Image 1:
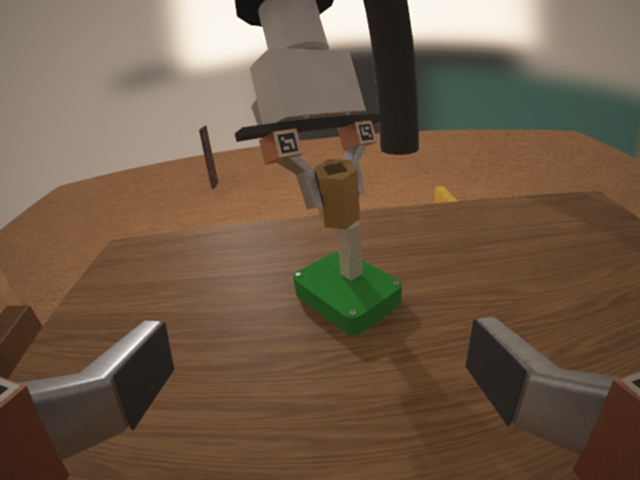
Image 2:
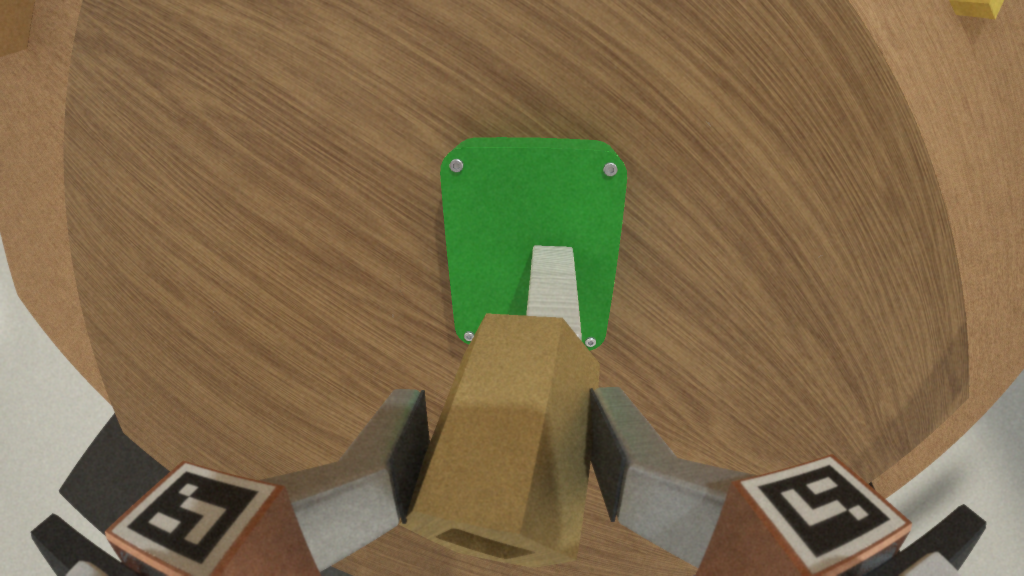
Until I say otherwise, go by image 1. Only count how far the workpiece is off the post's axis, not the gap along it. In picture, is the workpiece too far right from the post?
No
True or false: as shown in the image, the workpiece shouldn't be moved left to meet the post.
True
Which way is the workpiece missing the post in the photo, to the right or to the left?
It's missing it to the left.
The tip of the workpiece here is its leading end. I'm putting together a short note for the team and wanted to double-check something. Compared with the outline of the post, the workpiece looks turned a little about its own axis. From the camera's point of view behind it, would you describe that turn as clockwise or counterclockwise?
Clockwise
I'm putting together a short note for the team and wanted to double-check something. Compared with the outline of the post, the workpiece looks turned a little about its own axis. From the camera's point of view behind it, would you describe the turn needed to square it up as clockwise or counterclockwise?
Counterclockwise
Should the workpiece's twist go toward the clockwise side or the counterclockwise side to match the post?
counterclockwise
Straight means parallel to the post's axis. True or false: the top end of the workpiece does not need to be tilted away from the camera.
False
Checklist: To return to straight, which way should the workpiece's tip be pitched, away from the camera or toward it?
The tip should be pitched 11° toward the camera.
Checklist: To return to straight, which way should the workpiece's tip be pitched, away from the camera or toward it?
The tip should be pitched 11° toward the camera.
